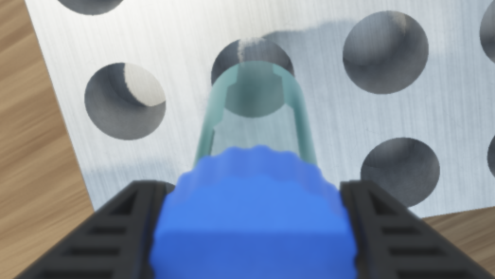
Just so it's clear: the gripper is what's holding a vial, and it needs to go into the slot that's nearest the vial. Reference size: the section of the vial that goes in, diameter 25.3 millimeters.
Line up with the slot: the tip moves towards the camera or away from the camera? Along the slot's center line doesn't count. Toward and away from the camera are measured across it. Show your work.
Tip at (256, 106), slot at (252, 78)
Gap along the axis ≈ 33.2 mm
Pushed straight in, it lands at (257, 70)
Its miss has a component of 7.8 px towards the camera
Scale that way ≈ 3.14 px/mm
Offset = 7.8 / 3.14 = 2.5 mm
So: Away
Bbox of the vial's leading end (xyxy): [212, 64, 300, 147]
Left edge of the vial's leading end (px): (212, 105)
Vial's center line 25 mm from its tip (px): (255, 144)
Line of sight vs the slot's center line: 17 deg
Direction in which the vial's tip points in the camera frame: [0.02, -0.39, 0.92]
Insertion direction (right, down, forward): [0.02, -0.39, 0.92]
